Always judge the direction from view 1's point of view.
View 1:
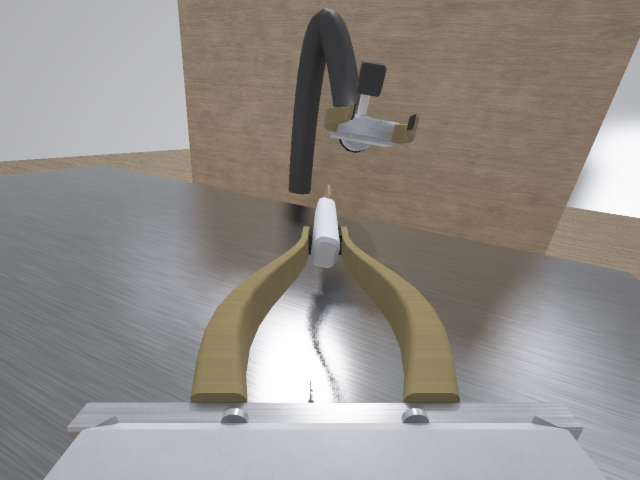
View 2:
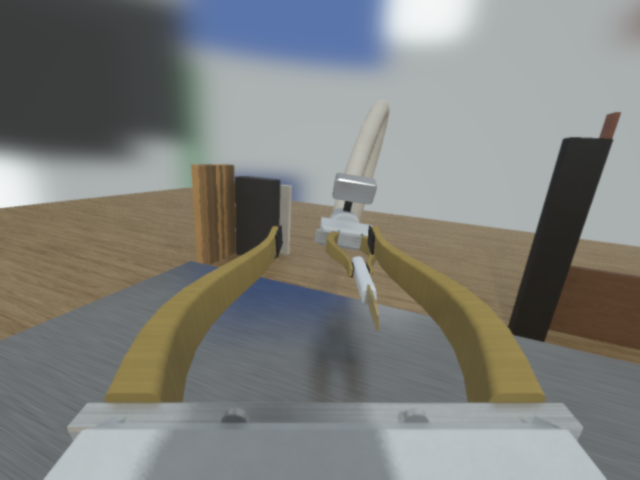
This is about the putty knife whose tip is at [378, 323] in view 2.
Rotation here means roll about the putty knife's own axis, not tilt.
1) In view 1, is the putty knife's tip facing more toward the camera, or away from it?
Away

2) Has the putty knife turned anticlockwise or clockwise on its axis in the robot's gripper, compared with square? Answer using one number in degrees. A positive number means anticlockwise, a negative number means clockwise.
-16
